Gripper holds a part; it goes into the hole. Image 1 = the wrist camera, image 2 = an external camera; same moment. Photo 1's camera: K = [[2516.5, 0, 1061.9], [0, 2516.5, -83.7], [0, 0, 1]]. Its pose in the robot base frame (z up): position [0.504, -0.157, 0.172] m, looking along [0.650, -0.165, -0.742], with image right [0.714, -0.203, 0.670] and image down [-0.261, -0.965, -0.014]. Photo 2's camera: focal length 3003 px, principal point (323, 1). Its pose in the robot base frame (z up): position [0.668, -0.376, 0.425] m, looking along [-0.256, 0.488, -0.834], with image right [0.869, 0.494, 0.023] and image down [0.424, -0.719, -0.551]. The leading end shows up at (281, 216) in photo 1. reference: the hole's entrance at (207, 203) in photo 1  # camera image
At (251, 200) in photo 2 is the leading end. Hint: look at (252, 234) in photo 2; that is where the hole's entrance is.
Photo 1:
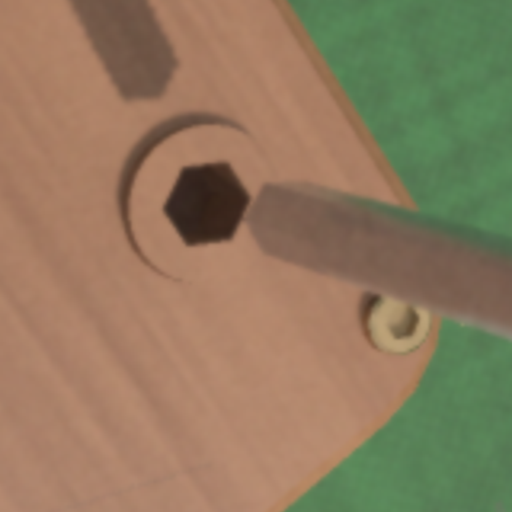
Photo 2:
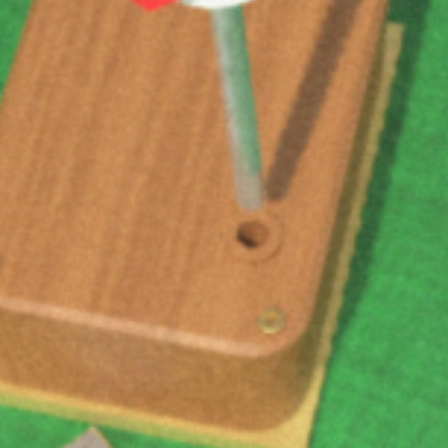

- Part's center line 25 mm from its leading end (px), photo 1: (485, 279)
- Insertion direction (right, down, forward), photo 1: [-0.67, 0.01, 0.74]
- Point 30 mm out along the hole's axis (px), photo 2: (252, 129)
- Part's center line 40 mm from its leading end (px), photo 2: (231, 48)
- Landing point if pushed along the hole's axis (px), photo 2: (251, 233)
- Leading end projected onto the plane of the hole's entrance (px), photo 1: (205, 203)
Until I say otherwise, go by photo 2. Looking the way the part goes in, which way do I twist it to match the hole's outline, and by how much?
Counterclockwise, 4°
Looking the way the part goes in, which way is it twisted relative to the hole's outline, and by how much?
Clockwise, 4°
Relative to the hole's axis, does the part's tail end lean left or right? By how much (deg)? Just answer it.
Left, 4 degrees
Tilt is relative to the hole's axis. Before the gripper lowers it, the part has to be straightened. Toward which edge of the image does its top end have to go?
Right
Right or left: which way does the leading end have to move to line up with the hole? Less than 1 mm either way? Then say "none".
none
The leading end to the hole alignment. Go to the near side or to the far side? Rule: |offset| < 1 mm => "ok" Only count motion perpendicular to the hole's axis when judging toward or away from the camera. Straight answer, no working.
ok
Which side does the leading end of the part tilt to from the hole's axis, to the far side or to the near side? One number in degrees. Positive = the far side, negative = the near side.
-1
